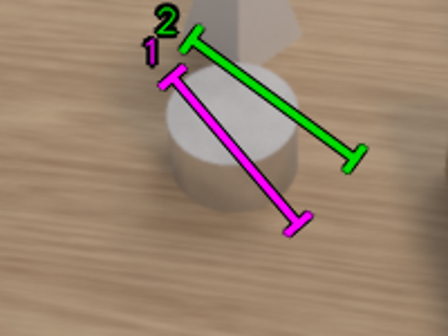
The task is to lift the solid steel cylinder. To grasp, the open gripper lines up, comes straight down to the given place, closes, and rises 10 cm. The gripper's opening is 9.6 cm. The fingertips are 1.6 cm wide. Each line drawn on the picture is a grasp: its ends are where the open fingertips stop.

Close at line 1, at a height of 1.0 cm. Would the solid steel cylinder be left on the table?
No.
